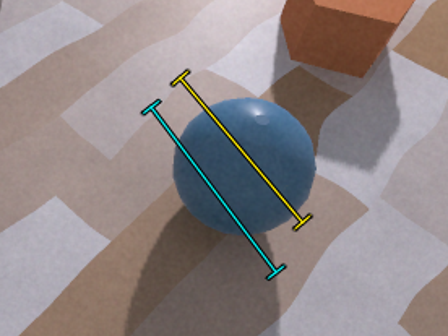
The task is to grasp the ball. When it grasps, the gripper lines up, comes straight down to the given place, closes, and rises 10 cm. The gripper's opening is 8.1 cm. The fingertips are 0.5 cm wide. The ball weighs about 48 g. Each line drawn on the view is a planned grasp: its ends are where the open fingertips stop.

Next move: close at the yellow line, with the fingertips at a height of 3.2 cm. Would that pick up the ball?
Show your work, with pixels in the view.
Open fingertips: (180, 78) and (302, 222)
Way in: clear.
The fingers overlap it by 2.2 cm from their tips.
Width at the pads: 5.1 cm
Once gripped, the pads press on it about 10° from head-on.
Weight: about 48 g
Center of mass: (241, 166), 0.1 cm horizontally from the middle of where it's gripped
The pads can hold that.
Answer: Yes
